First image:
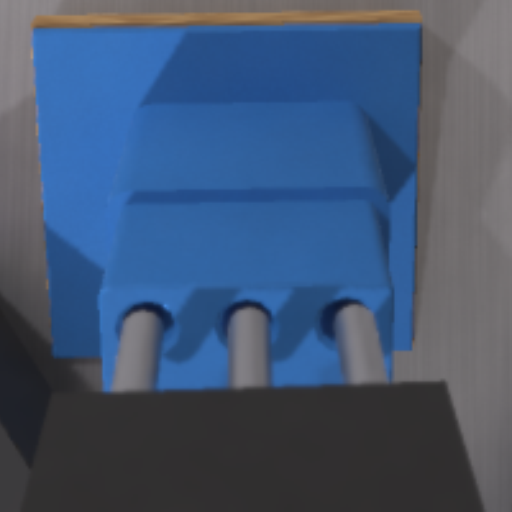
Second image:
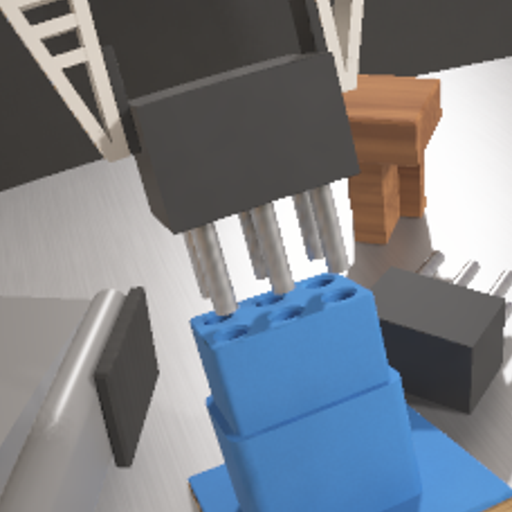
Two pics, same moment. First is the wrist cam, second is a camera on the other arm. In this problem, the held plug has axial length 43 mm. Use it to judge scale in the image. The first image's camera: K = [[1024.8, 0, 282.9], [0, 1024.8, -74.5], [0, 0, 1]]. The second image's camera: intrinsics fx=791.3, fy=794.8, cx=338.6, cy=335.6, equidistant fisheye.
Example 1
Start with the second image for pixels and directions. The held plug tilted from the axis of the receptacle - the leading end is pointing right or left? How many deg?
Right, 1 deg

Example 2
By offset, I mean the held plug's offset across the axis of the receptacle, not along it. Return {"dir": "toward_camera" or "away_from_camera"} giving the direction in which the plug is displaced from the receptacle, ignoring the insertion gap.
{"dir": "toward_camera"}

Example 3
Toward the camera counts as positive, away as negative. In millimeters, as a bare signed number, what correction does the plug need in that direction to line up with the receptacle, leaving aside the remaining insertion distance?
-5

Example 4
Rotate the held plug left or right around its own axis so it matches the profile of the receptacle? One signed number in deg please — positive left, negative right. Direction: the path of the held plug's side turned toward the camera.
0

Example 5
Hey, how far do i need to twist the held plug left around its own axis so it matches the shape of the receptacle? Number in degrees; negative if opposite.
0

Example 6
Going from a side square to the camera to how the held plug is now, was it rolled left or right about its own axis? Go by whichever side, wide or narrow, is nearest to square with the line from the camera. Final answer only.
Right

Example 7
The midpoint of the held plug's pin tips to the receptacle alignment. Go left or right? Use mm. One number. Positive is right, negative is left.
-1
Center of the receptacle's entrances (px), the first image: [248, 370]
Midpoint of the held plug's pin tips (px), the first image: [250, 373]
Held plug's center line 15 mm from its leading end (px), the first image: [251, 469]
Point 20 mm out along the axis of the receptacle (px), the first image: [246, 497]
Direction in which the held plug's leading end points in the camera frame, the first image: [-0.04, -0.22, 0.98]
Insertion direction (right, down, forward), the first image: [-0.03, -0.23, 0.97]
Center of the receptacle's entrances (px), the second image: [277, 305]
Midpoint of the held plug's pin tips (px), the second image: [274, 282]
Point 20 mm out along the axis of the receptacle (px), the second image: [253, 215]
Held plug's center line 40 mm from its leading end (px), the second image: [223, 89]
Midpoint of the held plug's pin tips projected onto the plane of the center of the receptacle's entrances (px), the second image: [282, 312]
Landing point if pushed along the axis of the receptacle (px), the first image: [250, 337]
